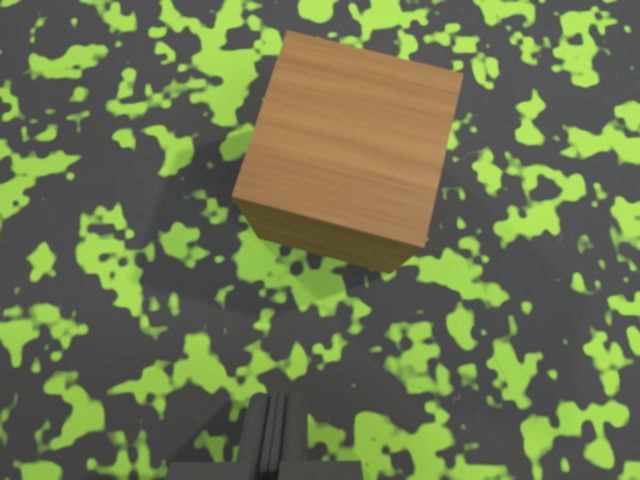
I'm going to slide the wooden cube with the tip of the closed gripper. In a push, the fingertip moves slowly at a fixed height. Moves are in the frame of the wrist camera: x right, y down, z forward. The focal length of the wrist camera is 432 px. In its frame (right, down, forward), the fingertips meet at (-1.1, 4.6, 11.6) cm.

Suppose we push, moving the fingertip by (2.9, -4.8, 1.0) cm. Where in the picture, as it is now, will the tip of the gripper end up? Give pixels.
(380, 235)

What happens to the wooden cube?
It slides, and turns counterclockwise by about 25° (seen from above).
